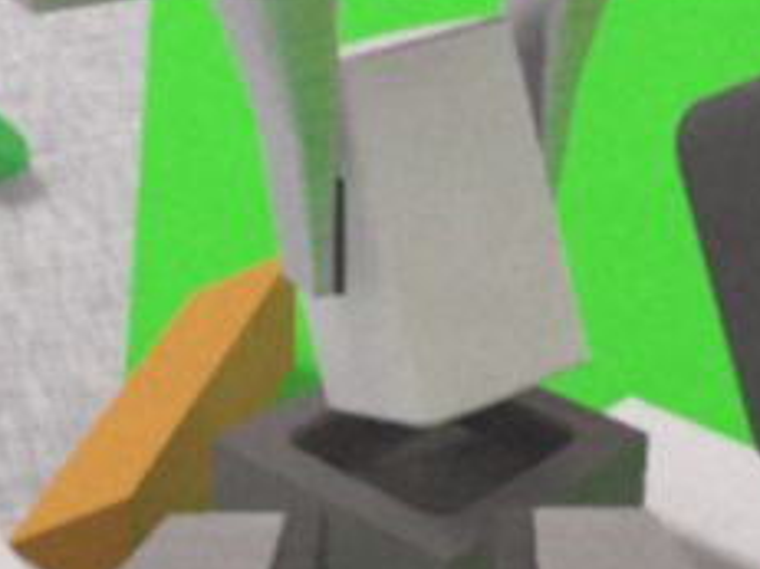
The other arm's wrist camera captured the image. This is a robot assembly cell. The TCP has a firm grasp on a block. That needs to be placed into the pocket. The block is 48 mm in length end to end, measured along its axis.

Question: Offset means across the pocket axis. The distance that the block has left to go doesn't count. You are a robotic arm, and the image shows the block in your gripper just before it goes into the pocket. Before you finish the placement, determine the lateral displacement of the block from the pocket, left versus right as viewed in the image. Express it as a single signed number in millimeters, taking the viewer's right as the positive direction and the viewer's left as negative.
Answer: +3.3 mm
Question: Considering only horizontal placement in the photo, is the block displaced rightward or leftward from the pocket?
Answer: It's displaced rightward.
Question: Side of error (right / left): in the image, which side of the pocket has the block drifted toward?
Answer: Right
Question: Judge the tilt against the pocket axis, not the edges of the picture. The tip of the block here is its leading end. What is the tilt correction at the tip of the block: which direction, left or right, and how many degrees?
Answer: Left, 15°
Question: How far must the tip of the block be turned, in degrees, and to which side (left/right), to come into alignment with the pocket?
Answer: 15 degrees, left
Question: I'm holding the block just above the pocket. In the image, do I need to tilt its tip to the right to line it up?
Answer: No
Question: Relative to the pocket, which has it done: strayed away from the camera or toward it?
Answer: away
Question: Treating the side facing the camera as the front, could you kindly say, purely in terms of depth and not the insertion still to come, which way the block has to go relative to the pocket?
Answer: Toward the front
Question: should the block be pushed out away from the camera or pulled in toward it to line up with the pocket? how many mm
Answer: pulled in toward the camera, 3.5 mm
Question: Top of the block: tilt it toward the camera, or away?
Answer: Toward
